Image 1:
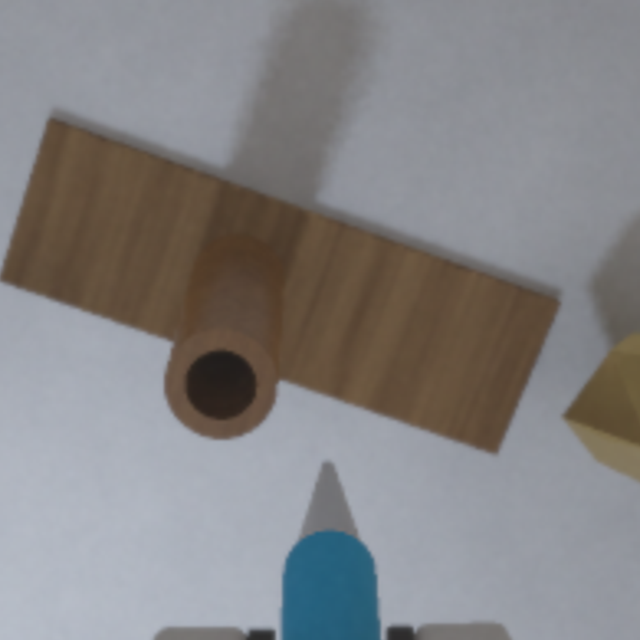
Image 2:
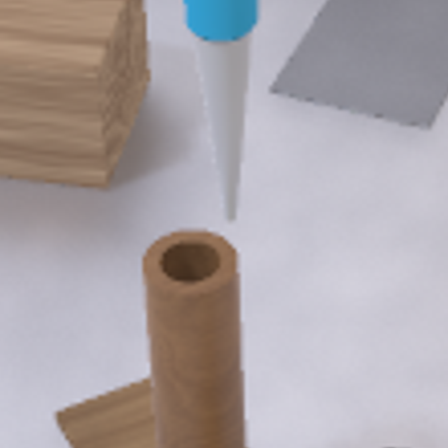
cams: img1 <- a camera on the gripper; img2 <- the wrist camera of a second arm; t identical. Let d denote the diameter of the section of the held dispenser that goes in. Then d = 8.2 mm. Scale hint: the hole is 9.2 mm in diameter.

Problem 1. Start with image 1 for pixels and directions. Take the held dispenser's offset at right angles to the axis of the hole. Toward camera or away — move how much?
3.4 mm toward the camera.
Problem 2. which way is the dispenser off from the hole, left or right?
right
